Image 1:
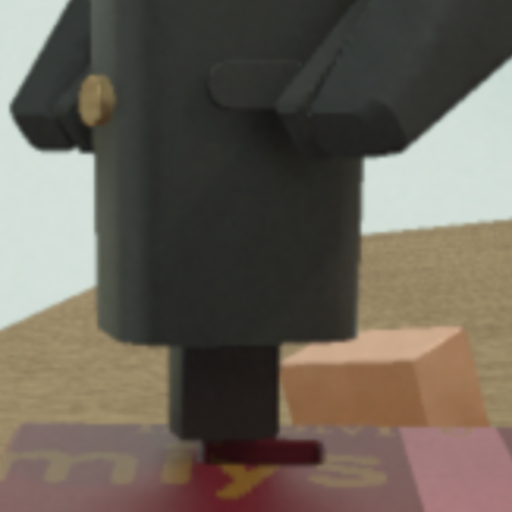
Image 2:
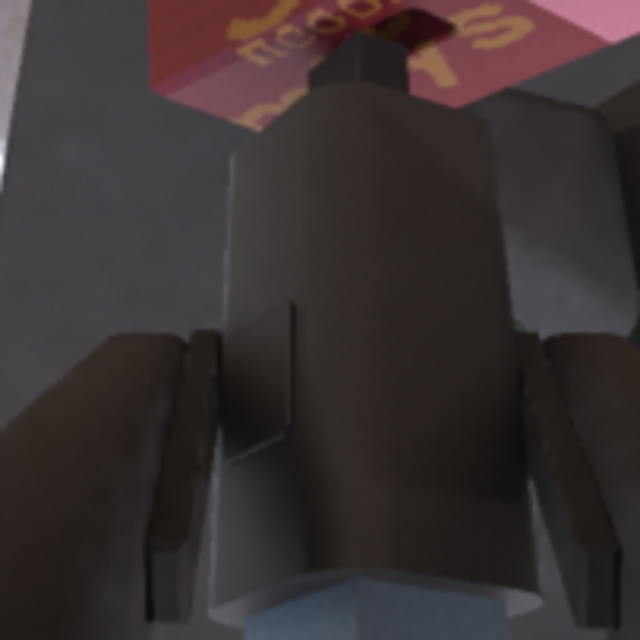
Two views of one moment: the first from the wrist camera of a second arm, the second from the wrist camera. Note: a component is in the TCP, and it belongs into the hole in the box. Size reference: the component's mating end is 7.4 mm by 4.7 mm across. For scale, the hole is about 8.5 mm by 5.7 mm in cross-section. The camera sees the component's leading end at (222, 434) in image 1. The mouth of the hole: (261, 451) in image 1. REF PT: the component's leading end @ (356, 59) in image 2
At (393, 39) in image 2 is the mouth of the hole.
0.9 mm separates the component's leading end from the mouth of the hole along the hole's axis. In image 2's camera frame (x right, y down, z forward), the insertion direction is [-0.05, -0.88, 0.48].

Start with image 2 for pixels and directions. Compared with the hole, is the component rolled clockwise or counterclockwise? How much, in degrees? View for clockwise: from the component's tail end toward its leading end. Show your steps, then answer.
Across its leading end, its midline runs from (330, 51) to (382, 67)
Matched to the hole, that would run from (335, 47) to (377, 71)
So it's rolled about 16° counterclockwise
So: Counterclockwise, 16°

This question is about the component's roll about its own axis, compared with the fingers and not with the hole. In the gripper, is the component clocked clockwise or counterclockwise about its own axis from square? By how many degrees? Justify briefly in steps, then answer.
Across its leading end, its midline runs from (330, 51) to (382, 67)
Square in the fingers, that would run from (325, 59) to (388, 59)
So it's rolled about 32° clockwise
So: Clockwise, 32°

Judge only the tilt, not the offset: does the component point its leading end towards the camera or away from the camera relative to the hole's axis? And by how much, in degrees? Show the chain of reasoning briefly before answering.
If it were straight, the component would be seen about 64° from end-on
It's seen about 59° from end-on
Its tail end leans 64 - 59 = 5° towards the camera, so its leading end points away from the camera
So: Away, 5°
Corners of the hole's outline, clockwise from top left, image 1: (204, 439), (319, 440), (322, 465), (201, 463)
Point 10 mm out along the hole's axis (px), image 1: (262, 316)
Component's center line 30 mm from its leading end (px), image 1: (226, 18)
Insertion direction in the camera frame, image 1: [0.01, 0.98, 0.18]
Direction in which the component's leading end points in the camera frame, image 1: [-0.01, 1.00, 0.07]
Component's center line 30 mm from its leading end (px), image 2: (367, 458)
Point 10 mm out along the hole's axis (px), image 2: (407, 163)
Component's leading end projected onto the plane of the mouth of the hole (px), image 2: (355, 48)
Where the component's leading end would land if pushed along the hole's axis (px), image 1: (222, 446)

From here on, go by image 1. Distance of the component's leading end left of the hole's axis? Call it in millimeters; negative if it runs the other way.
2.8

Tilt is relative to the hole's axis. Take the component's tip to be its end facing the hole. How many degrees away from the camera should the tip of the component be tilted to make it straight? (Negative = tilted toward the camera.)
6°

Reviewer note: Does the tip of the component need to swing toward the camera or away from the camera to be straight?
The tip needs to swing 6° away from the camera.
